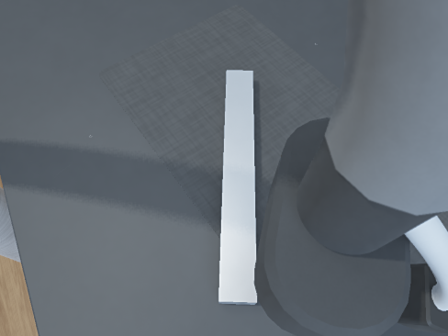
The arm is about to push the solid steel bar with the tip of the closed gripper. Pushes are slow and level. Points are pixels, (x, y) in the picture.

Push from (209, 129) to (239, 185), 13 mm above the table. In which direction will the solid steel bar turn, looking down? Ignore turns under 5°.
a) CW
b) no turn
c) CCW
b
